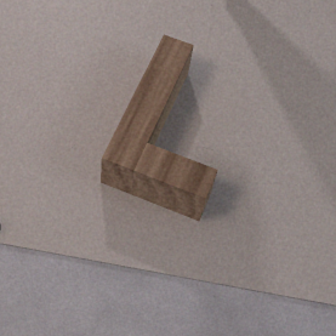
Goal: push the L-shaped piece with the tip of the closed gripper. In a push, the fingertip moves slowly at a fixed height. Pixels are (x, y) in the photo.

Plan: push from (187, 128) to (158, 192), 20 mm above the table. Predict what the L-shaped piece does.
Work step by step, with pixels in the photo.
In the photo, it goes mostly down.
The center of mass is at (155, 133).
The push's line passes right of the center of mass.
Pushing down, right of the center of mass, turns it clockwise.
Answer: It slides, and turns clockwise by about 15° (seen from above).
